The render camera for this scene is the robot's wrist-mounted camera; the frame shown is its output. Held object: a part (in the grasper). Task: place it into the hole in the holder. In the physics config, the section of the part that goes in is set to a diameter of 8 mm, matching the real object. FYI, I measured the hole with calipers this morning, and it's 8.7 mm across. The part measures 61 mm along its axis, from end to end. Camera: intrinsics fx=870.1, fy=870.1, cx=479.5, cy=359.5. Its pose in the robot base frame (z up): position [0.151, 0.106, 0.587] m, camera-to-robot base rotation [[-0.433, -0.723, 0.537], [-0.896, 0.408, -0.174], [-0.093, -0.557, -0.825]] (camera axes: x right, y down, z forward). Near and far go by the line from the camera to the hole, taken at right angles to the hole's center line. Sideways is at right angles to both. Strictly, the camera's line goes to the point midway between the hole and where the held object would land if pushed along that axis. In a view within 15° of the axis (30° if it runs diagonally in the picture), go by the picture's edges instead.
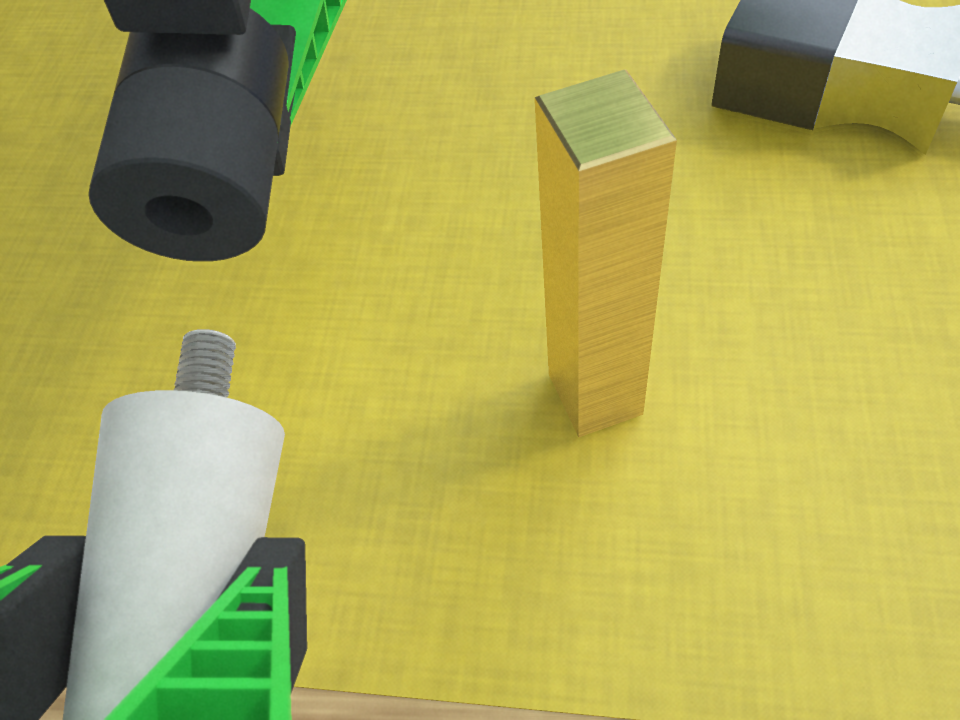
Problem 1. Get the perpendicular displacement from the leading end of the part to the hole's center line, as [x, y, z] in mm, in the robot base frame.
[-4.0, -2.1, 22.7]
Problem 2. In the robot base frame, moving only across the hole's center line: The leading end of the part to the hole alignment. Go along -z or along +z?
+z
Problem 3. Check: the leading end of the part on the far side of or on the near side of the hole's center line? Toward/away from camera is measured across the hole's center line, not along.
far side
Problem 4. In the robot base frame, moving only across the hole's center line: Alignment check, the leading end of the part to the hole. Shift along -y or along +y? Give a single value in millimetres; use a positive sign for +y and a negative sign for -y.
-2.1
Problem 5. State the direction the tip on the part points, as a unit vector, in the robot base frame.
[0.89, -0.44, 0.12]
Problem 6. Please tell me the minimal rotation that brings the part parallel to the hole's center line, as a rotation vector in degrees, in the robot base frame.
[0, 0, 0]
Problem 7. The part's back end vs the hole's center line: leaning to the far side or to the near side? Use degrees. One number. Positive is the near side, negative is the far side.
0
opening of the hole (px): [179, 216]
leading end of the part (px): [209, 341]
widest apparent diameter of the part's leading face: 53 px
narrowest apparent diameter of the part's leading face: 23 px
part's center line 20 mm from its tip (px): [189, 465]
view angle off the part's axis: 63°
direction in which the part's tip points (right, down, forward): [0.00, -0.89, 0.46]
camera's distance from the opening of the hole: 12.2 cm
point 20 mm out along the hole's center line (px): [152, 351]
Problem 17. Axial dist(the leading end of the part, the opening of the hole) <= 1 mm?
no
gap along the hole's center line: 6.1 mm
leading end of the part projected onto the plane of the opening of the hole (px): [215, 306]
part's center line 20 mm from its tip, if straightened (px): [189, 465]
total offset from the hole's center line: 23.2 mm
